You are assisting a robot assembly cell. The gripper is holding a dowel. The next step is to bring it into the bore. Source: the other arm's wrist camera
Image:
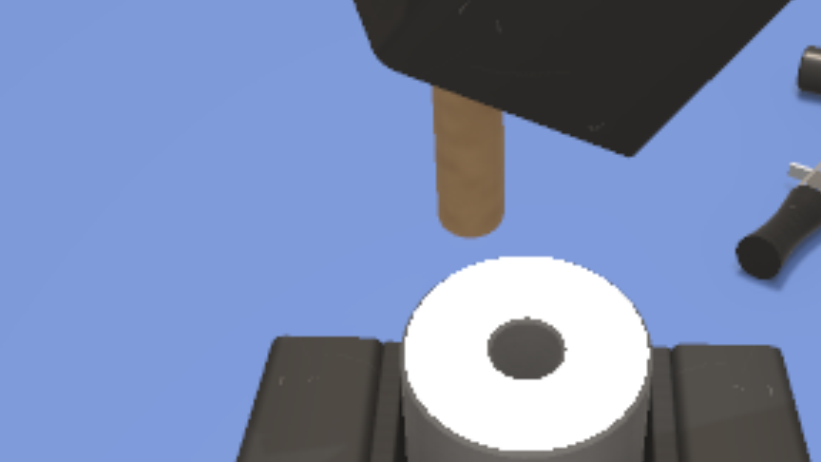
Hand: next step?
Shift the dowel 4.1 mm right and 1.3 mm to the far side. Then push it straight in.
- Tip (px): (470, 212)
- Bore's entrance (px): (526, 348)
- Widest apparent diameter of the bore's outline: 71 px
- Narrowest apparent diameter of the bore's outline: 57 px
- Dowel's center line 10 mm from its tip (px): (468, 113)
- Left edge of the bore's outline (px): (490, 348)
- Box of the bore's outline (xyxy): [490, 320, 561, 377]
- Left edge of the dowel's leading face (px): (437, 212)
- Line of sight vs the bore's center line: 38°
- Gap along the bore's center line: 17.2 mm
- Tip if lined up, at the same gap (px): (529, 199)
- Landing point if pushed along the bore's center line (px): (473, 361)
